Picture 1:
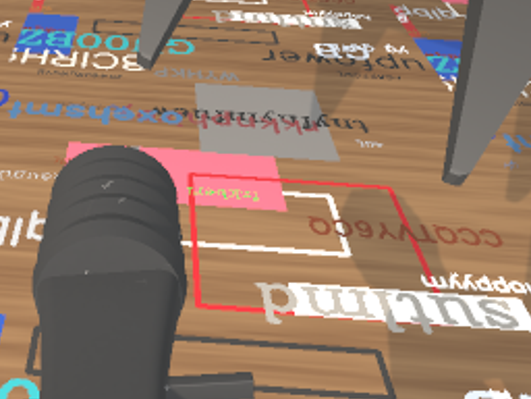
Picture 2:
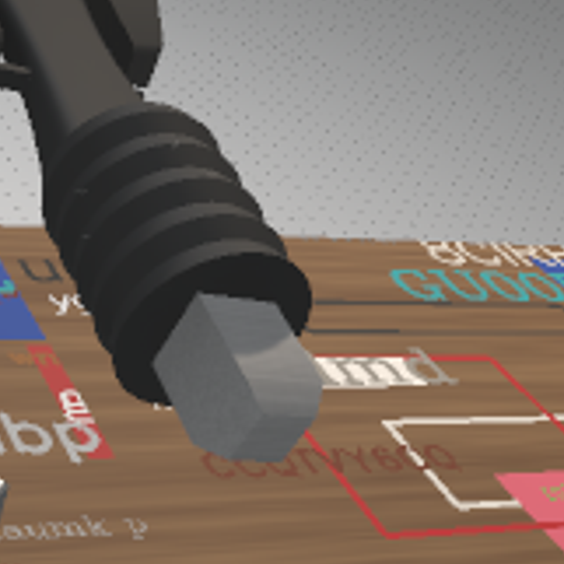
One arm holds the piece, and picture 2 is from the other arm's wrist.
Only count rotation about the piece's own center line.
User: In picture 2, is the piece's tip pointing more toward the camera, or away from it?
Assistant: Toward
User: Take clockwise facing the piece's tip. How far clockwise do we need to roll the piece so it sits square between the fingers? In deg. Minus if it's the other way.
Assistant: -8
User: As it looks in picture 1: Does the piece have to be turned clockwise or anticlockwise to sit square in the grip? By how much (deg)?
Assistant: Clockwise, 8°
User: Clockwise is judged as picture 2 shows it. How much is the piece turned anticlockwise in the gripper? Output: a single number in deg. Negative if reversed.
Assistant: -8
